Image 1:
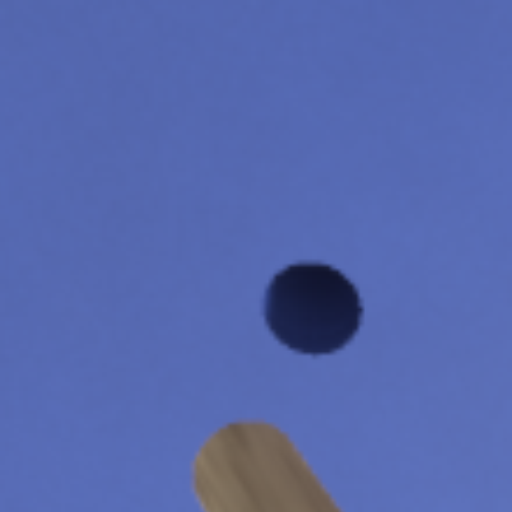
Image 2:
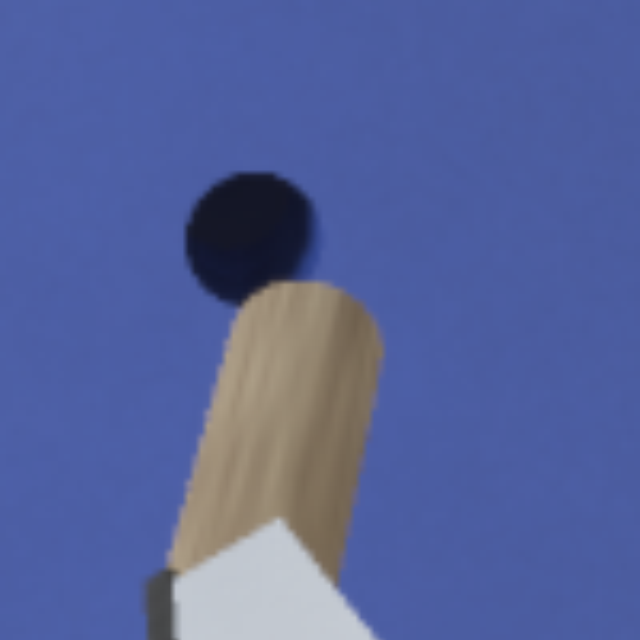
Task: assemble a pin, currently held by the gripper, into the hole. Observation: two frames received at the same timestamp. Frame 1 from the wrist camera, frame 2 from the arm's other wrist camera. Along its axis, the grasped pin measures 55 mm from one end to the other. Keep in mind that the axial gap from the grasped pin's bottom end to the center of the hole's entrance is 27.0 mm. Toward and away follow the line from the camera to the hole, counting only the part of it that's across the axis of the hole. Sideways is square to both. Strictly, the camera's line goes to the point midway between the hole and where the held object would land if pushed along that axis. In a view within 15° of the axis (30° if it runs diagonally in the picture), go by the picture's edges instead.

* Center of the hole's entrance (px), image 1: (312, 308)
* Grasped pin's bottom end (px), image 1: (246, 472)
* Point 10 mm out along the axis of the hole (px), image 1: (288, 368)
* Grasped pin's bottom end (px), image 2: (306, 347)
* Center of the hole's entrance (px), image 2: (253, 240)
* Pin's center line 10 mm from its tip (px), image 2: (275, 476)
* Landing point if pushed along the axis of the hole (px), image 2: (264, 257)
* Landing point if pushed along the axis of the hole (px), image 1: (317, 296)

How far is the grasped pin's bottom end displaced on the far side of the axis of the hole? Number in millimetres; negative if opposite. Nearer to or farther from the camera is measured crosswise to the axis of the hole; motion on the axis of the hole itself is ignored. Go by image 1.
-1.0

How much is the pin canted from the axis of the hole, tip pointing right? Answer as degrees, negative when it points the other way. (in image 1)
-19.9

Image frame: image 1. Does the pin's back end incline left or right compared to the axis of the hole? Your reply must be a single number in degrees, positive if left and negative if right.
-19.9

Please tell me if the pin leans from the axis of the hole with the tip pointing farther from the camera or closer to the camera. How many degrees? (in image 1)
13.3° farther

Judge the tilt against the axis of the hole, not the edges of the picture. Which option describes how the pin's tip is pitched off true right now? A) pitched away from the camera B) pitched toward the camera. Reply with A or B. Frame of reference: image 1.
A

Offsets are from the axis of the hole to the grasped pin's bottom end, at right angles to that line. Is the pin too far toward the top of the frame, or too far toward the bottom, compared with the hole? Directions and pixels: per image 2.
Too far toward the bottom

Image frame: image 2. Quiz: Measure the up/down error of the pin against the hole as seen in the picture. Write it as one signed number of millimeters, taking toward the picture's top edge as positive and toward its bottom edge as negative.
-0.8 mm
